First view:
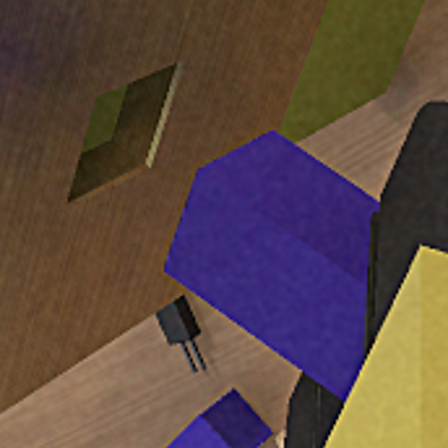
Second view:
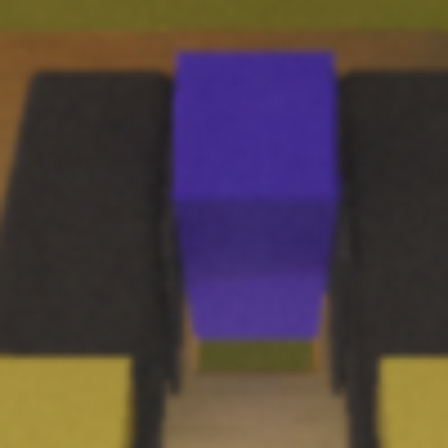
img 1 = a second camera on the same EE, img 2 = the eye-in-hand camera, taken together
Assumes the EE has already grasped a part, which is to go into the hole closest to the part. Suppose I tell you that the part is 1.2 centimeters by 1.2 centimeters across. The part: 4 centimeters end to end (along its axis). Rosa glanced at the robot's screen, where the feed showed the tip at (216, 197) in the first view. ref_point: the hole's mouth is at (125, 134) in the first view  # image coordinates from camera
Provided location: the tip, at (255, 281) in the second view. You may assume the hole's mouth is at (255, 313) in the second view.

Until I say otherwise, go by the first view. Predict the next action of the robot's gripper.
It's lined up and straight, so guide it straight in.
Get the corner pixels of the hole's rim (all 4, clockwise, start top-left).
(98, 99), (181, 64), (149, 165), (68, 206)
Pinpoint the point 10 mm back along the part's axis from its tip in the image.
(299, 255)
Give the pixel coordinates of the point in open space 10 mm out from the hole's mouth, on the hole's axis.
(206, 190)
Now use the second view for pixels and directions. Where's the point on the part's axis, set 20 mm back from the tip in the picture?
(255, 213)
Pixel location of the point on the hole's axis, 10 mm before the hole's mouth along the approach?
(255, 285)
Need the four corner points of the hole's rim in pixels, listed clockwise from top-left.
(198, 258), (312, 257), (314, 369), (196, 369)
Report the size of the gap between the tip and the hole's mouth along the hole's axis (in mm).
11
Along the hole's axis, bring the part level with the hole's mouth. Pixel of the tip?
(255, 312)
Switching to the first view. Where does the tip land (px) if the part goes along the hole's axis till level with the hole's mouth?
(125, 134)
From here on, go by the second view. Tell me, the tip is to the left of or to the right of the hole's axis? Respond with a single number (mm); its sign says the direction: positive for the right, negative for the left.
0
